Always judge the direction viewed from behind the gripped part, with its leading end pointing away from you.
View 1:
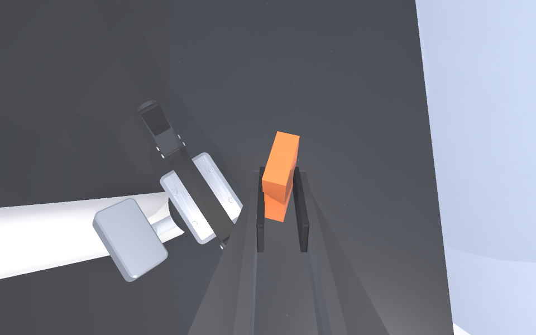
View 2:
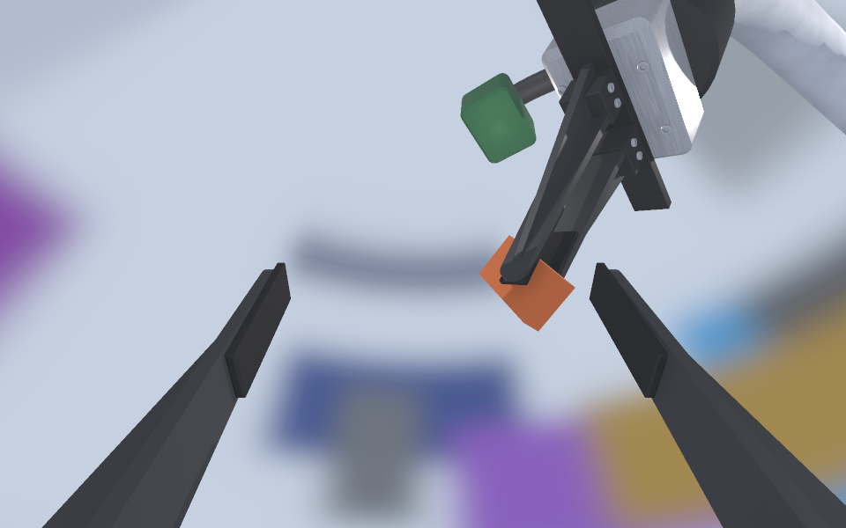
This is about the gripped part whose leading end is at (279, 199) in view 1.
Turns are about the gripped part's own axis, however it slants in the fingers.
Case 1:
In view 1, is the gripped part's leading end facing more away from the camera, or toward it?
Away
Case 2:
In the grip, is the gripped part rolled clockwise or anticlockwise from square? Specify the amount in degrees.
Clockwise, 16°
